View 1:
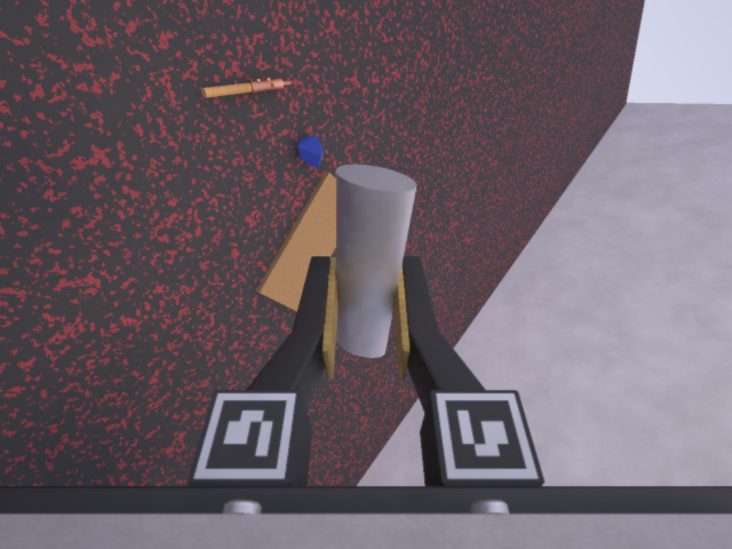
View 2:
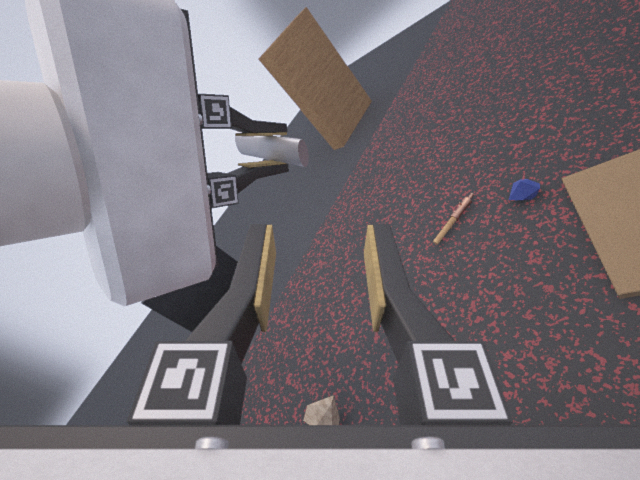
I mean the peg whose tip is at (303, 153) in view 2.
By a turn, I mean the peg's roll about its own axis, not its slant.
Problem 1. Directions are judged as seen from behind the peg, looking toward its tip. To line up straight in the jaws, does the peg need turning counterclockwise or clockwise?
Counterclockwise
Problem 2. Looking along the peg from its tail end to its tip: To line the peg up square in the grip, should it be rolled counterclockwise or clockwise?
Counterclockwise
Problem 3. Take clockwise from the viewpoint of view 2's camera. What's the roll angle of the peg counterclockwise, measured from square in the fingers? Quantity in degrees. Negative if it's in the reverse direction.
16.3
